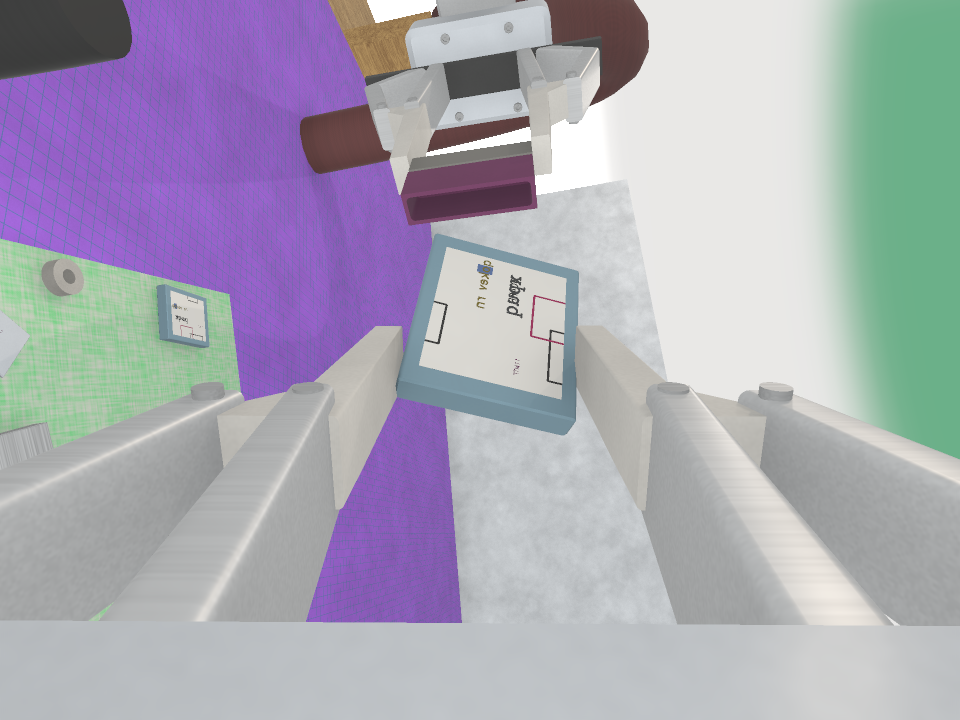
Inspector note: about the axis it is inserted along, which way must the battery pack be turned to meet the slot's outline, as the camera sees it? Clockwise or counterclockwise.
counterclockwise
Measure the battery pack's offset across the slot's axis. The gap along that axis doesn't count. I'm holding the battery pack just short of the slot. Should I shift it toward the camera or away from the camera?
I should shift it away from the camera.
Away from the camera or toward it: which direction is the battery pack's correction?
Away from the camera.
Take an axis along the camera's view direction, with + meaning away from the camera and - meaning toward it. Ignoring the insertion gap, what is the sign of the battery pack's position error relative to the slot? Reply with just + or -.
-
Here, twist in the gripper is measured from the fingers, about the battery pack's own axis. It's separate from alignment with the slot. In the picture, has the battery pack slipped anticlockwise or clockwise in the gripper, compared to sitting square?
clockwise
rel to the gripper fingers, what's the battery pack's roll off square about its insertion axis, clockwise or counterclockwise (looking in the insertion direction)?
clockwise
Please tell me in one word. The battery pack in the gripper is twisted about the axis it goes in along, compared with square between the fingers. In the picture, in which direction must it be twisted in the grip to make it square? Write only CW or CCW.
CCW
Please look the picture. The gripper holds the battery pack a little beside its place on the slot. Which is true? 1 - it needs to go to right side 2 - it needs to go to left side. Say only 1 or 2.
2
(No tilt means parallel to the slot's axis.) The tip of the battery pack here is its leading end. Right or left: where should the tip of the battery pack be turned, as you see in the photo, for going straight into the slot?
left
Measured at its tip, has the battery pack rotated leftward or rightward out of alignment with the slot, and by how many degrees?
Rightward, 4.1°
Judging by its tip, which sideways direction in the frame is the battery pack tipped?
Right
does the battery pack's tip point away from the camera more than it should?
no
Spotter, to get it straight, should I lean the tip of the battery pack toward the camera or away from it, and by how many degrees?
Away from the camera, 11.1°
